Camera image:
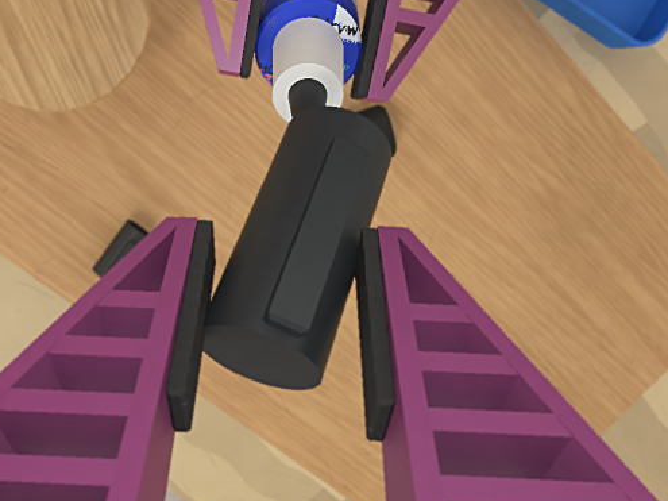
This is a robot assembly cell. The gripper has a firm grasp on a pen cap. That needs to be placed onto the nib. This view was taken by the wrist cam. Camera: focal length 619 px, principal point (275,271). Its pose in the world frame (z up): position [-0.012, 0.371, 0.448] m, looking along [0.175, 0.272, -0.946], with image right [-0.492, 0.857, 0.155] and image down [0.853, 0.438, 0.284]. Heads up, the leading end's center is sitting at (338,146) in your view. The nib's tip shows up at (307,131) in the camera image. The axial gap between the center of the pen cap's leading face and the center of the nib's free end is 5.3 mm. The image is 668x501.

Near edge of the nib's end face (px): (306,120)
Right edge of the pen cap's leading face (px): (392,156)
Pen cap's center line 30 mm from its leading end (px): (268,331)
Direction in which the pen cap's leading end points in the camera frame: [0.32, -0.82, 0.48]
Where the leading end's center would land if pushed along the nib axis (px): (337,125)
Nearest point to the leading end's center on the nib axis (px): (307,151)
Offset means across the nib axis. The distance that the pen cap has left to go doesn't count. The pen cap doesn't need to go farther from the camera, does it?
Yes, it does.
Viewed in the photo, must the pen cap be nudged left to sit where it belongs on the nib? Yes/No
Yes
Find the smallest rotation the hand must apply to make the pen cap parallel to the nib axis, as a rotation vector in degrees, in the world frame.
[-6, -20, 6]
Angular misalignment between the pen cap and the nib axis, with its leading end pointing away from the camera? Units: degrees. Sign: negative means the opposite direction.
-12
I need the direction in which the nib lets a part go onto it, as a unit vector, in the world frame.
[-0.51, -0.09, -0.85]
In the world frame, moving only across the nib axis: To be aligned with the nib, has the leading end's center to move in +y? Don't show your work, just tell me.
No
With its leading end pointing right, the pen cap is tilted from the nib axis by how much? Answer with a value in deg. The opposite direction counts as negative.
+18
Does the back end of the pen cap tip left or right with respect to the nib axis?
Left
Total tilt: 21 degrees
